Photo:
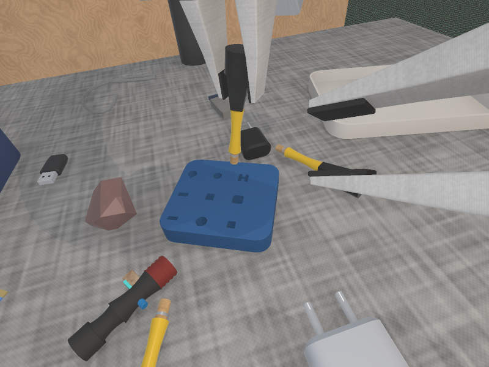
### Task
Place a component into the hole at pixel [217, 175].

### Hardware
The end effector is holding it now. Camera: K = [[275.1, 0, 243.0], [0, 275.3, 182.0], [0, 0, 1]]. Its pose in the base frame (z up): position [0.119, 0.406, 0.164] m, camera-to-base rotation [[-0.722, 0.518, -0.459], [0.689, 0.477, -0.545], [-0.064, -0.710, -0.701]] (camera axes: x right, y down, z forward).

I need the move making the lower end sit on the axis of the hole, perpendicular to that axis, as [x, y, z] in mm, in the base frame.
[11.2, -8.8, 0.0]

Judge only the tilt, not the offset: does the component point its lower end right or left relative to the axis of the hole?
Left

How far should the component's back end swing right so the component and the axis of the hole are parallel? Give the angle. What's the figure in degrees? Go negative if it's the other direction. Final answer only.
-8

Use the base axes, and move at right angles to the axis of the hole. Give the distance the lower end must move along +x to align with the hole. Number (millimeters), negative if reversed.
+11

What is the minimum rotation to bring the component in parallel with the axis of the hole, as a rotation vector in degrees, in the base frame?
[3, 8, 0]

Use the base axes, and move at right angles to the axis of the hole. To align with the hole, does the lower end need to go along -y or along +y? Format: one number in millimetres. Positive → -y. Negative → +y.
+9
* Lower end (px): (233, 162)
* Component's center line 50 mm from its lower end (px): (237, 100)
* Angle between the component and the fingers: 11°
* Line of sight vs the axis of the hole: 48°
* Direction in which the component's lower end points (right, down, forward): [-0.07, 0.75, 0.65]
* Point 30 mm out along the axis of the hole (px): (212, 145)
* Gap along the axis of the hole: 12 mm
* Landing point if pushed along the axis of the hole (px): (235, 173)
